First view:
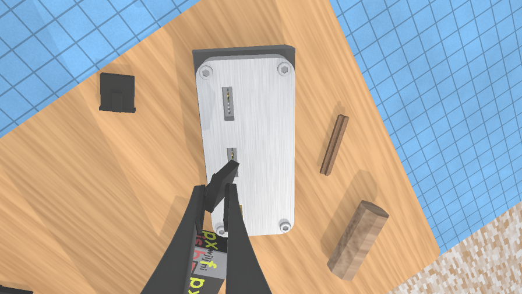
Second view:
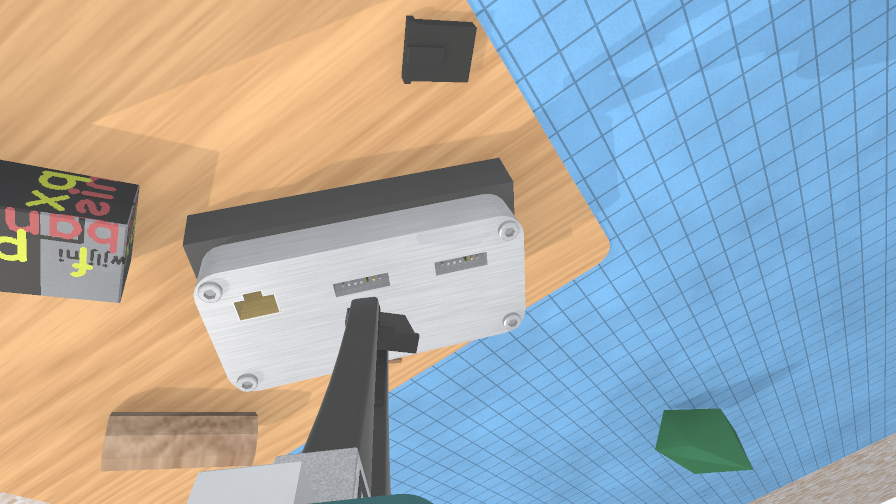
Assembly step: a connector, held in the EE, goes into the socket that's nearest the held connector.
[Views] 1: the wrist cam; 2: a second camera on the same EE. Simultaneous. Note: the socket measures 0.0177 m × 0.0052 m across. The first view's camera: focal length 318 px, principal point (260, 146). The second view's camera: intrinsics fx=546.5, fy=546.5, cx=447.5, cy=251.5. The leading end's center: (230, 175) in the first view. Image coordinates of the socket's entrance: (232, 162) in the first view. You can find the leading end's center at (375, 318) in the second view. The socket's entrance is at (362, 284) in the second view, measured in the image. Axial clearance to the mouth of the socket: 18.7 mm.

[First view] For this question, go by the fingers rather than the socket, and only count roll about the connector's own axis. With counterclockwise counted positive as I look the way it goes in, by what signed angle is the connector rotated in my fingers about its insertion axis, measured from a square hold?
-22°
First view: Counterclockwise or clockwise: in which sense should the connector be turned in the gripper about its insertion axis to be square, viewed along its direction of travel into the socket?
Counterclockwise
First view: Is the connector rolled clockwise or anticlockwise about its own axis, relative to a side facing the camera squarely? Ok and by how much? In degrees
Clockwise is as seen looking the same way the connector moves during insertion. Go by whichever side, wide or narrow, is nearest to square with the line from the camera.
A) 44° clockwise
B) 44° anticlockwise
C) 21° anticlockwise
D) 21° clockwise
C
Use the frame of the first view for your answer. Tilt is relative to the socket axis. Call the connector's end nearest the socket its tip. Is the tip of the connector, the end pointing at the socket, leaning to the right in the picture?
Yes
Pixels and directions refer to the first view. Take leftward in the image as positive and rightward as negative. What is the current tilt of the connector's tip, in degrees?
-22°
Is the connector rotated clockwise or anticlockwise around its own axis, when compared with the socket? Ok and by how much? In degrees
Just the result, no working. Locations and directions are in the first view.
22° clockwise
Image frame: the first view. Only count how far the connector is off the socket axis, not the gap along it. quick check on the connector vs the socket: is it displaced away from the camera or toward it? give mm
toward the camera, 1.9 mm
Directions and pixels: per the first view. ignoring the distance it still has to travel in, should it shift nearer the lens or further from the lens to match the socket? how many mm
further from the lens, 1.9 mm
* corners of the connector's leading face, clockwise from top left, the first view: (231, 159), (239, 163), (229, 191), (222, 187)
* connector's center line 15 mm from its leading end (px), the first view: (217, 189)
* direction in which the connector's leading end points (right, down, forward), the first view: [0.32, -0.33, 0.89]
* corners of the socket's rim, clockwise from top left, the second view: (332, 284), (387, 272), (390, 285), (336, 297)
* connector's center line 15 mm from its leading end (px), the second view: (380, 334)
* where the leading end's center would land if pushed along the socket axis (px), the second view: (368, 282)
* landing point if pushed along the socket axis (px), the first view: (232, 159)
